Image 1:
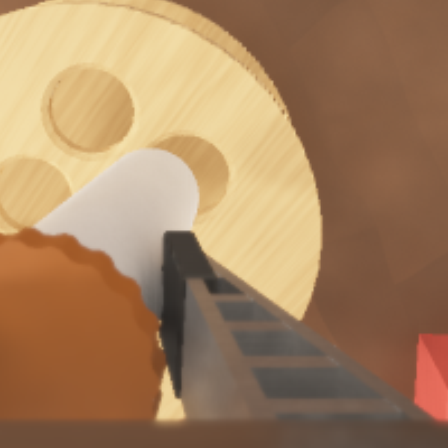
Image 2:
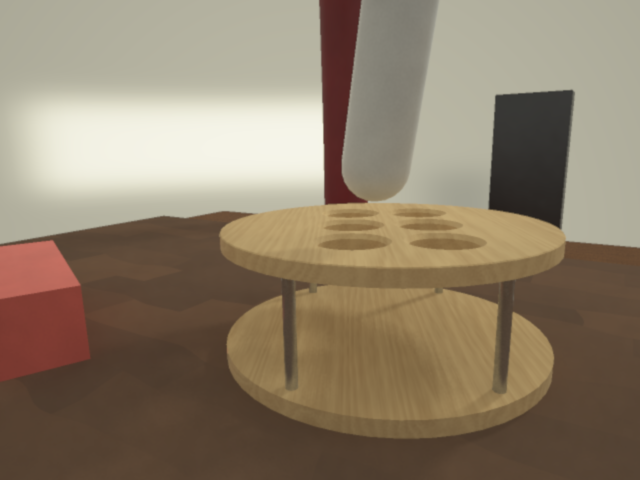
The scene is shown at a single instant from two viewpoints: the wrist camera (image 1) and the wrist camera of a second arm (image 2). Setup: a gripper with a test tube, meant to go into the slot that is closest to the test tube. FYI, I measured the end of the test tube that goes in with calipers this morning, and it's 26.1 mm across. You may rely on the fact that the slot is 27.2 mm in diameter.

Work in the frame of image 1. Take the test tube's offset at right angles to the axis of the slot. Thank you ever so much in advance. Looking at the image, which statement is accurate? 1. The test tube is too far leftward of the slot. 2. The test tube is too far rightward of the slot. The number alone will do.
1
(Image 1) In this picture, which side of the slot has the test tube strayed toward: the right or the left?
It has strayed toward the left.
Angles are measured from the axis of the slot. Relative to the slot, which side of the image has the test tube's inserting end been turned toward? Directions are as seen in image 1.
Right
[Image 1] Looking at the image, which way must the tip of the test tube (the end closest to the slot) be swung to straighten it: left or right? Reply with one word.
left
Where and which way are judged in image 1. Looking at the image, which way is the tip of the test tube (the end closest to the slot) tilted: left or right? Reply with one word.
right
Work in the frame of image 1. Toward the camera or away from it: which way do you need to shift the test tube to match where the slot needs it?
Away
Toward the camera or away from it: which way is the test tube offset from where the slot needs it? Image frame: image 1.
Toward
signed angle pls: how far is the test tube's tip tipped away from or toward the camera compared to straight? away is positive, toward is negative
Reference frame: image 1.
+8°
